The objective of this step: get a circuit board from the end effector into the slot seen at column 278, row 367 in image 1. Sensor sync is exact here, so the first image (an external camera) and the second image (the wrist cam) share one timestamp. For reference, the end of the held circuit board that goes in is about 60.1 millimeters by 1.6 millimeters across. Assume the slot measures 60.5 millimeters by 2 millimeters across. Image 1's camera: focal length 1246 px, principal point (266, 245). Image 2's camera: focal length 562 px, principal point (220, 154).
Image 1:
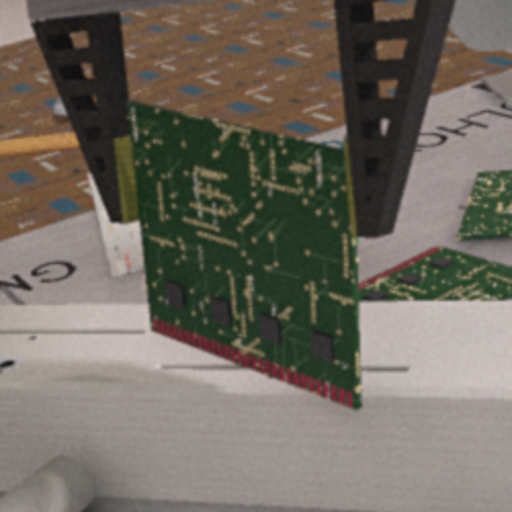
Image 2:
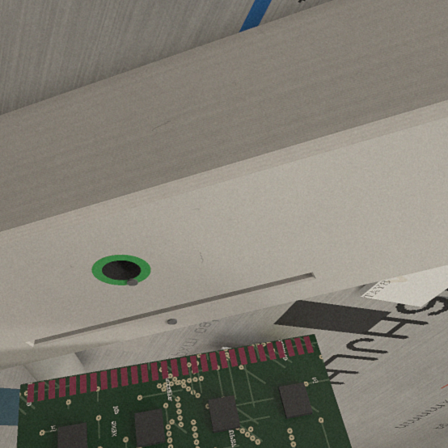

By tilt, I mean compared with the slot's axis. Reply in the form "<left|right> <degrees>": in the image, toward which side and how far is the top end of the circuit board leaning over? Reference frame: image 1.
right 6
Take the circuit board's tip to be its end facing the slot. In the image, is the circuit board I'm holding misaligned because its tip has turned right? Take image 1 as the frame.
No
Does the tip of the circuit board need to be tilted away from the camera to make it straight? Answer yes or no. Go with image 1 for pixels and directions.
no
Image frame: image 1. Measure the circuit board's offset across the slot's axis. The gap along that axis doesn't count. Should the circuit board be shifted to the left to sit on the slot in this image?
No
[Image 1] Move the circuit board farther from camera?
Yes
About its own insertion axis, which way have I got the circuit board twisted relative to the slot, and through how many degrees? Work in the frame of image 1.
Clockwise, through 22 degrees.
